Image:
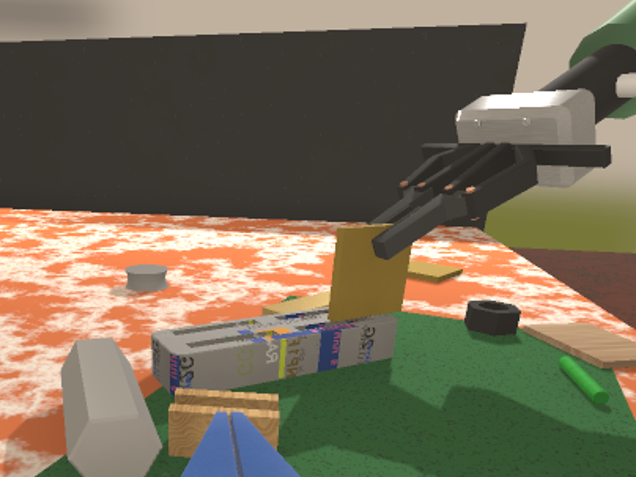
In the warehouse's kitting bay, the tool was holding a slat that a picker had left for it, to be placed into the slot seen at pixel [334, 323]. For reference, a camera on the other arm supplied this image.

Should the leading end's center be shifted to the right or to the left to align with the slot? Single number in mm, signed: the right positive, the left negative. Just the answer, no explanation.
-17.7
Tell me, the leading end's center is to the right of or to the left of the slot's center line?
right
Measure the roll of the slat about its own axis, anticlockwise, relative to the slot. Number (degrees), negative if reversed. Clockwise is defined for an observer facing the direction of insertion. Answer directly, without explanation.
+1
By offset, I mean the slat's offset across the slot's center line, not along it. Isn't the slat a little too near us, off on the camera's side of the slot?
No
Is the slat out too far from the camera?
Yes
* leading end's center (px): (365, 315)
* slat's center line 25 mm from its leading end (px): (370, 276)
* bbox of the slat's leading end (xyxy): [327, 308, 401, 322]
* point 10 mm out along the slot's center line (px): (336, 307)
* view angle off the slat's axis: 73°
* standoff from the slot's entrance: 1.8 mm
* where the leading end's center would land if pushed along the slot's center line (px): (364, 317)
